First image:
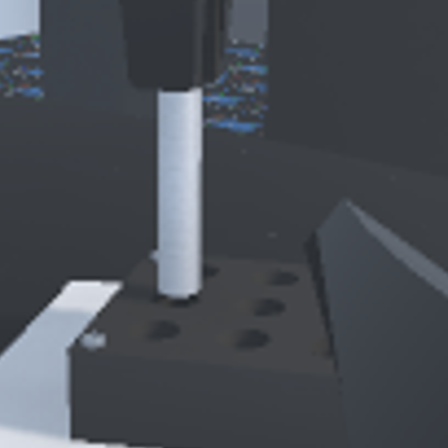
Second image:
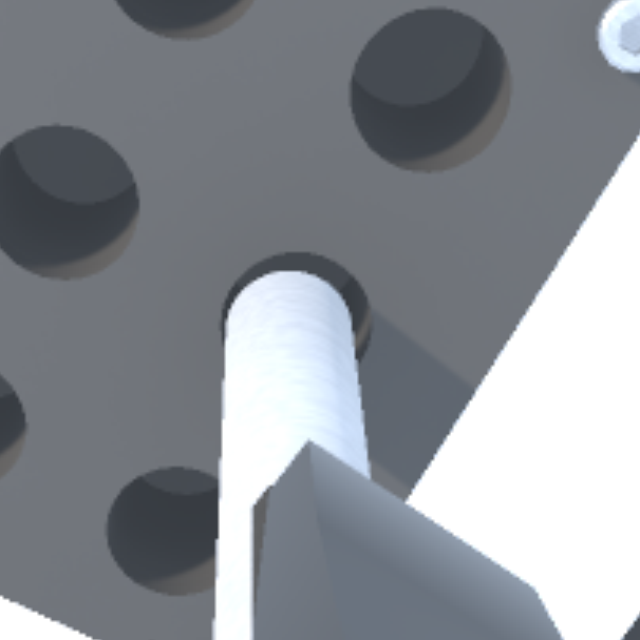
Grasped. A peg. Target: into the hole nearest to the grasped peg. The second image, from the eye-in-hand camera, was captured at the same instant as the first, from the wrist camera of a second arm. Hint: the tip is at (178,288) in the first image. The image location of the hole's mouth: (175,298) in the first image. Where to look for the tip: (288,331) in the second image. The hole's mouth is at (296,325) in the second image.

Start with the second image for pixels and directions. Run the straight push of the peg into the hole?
Yes. It's lined up and straight, so push it straight in.
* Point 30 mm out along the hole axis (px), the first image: (176,196)
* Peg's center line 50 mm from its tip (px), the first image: (179,115)
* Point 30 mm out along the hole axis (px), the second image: (303,453)
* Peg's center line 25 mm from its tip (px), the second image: (293,437)
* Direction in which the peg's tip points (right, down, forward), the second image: [0.01, -0.52, 0.86]
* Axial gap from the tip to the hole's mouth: 3.1 mm
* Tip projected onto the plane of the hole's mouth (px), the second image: (288,320)
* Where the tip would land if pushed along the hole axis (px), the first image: (178,299)
